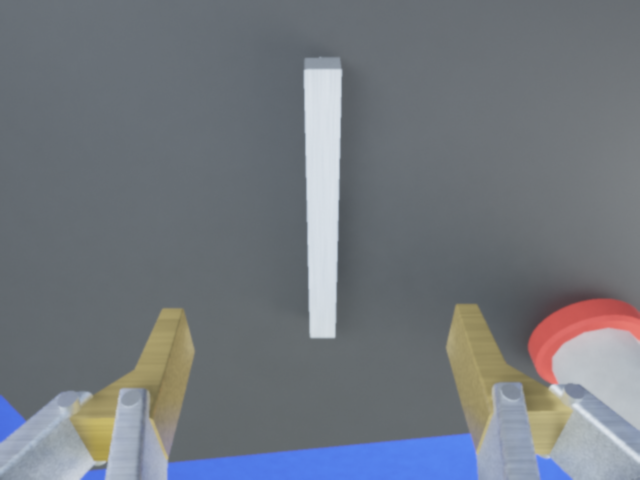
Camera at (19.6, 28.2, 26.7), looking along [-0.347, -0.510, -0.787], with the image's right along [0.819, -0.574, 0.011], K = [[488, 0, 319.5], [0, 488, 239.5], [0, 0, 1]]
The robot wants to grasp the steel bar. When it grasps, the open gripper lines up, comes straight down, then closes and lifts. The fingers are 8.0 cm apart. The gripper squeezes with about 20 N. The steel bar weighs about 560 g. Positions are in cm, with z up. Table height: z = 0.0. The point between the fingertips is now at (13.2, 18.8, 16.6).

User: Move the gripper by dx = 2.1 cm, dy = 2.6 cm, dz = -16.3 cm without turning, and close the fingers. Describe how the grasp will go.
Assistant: It swings in the fingers, since they grip too far from its center of mass.
